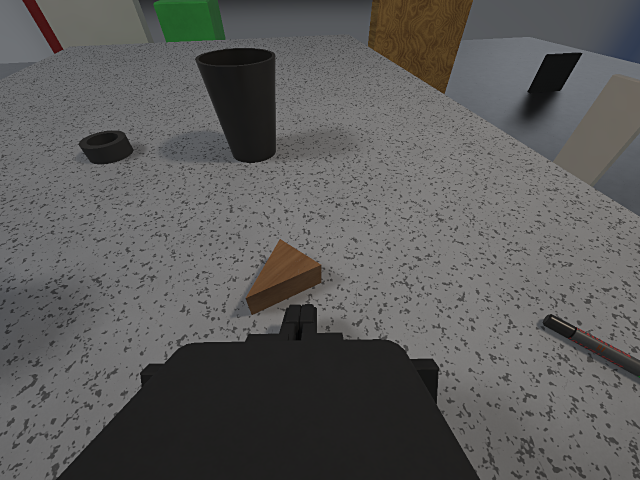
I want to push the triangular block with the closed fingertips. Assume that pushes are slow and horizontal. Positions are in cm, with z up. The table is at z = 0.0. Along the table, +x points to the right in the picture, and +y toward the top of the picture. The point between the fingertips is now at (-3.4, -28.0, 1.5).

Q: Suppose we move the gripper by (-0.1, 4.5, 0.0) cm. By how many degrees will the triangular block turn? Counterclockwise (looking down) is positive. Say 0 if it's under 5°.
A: 39

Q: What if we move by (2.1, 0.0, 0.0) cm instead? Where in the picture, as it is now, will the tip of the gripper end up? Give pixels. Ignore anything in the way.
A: (337, 316)

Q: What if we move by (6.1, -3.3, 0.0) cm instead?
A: (421, 376)

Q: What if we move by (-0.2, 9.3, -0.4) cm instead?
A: (304, 216)
